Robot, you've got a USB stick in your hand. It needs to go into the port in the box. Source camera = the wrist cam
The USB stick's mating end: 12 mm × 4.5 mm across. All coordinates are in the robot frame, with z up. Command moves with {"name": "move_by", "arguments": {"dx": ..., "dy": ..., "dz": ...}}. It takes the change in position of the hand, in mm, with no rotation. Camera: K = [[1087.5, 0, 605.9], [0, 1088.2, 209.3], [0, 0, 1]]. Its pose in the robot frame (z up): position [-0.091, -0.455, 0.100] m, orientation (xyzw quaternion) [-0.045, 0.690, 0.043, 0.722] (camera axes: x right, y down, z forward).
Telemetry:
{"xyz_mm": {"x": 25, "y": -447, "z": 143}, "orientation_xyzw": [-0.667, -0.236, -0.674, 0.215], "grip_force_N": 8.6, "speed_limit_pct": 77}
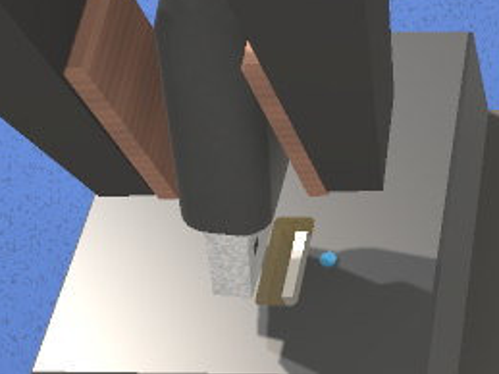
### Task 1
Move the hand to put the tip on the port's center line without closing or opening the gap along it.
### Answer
{"name": "move_by", "arguments": {"dx": 2, "dy": -2, "dz": -3}}
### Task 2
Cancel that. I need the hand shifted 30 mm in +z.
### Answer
{"name": "move_by", "arguments": {"dx": 0, "dy": 0, "dz": 30}}
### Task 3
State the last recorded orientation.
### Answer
[-0.667, -0.236, -0.674, 0.215]
